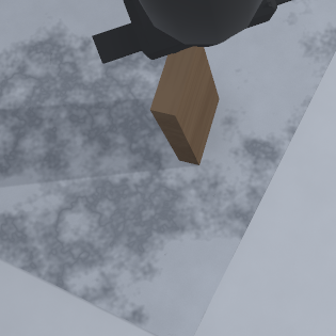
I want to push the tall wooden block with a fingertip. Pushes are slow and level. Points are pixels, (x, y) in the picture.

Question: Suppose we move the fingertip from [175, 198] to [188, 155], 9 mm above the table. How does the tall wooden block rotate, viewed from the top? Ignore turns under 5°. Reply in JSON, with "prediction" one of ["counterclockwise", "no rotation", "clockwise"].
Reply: {"prediction": "no rotation"}
